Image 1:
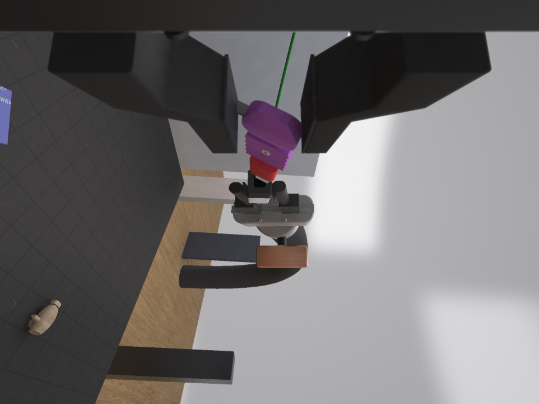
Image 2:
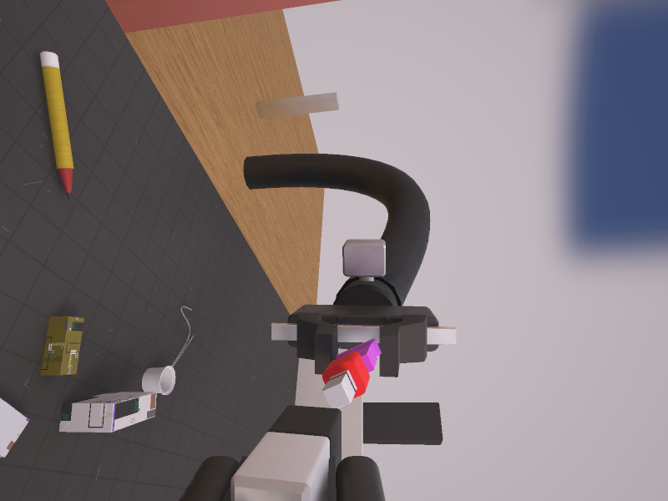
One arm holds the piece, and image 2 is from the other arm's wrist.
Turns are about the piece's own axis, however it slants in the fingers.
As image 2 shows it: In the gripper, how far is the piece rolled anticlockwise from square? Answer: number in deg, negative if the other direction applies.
26.2

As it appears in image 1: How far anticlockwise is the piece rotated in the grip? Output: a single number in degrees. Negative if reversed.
-26.2

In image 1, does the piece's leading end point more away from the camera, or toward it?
Away
